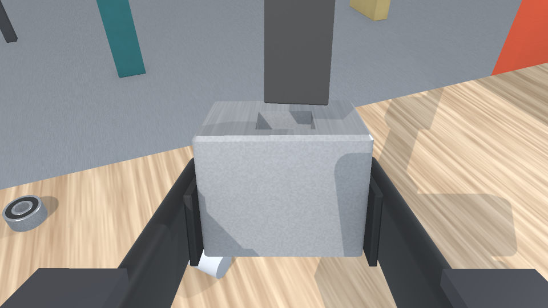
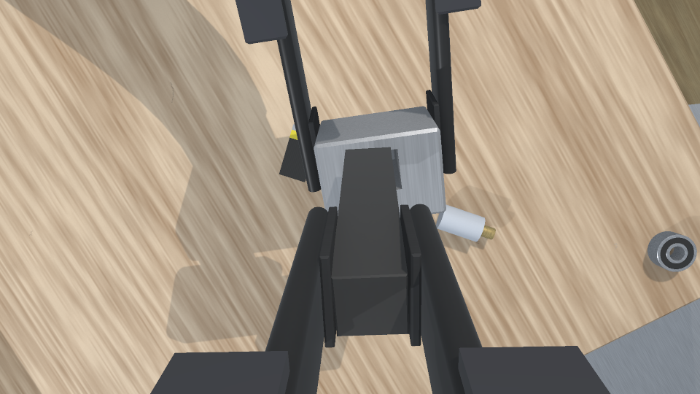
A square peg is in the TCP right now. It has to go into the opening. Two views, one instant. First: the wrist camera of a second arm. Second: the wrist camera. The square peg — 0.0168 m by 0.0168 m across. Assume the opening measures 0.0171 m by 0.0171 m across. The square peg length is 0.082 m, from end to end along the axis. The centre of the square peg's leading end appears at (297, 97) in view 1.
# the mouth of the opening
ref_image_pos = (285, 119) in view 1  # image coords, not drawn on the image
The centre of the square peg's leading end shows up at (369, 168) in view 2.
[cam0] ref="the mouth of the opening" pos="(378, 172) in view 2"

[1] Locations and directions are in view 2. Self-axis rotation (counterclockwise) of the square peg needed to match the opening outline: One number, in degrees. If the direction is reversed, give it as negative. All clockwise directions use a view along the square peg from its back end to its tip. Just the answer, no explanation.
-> 5

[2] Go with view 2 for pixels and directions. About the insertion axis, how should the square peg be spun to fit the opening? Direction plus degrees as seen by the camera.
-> CCW 5°

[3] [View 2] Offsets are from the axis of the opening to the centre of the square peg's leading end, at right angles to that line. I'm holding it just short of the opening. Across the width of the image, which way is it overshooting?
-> To the left.

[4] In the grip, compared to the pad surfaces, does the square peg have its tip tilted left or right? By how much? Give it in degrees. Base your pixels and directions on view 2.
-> right, 1°

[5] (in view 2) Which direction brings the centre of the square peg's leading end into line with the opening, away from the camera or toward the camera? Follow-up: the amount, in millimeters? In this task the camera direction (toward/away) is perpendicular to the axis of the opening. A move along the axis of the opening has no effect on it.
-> away, 4.7 mm

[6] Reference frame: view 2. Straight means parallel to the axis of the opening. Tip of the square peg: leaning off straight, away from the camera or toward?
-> Toward

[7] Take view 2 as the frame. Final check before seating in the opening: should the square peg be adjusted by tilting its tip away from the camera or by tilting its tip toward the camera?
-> It should be adjusted by tilting its tip 3° away from the camera.

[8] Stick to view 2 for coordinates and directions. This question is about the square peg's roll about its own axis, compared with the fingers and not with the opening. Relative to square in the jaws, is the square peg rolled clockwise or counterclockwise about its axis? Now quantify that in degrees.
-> counterclockwise, 1°
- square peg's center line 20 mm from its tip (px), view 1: (299, 22)
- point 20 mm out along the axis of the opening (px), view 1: (285, 52)
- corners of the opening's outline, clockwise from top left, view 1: (258, 111), (311, 110), (315, 129), (255, 129)
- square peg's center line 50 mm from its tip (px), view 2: (370, 234)
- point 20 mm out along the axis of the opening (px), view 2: (380, 191)
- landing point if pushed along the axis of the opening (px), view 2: (368, 161)
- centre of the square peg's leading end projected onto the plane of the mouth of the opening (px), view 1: (296, 124)
